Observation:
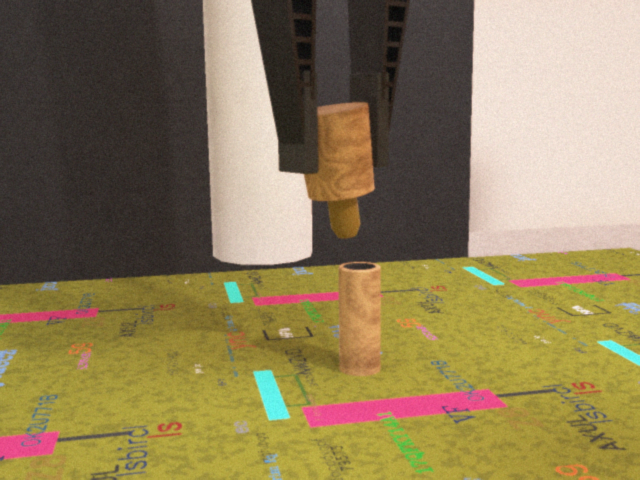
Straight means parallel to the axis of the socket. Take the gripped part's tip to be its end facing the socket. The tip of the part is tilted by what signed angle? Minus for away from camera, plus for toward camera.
-6°

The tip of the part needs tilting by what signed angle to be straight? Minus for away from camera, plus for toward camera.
+6°

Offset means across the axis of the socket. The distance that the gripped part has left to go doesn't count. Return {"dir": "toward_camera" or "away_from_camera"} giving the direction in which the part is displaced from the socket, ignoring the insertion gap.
{"dir": "away_from_camera"}

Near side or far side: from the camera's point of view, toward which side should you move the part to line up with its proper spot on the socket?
Near side

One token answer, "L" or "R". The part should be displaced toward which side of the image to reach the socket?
R

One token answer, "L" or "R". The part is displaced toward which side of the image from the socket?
L

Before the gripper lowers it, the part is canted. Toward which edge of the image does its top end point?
Left

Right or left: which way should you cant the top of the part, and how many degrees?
Right, 7 degrees

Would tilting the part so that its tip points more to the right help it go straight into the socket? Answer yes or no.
no
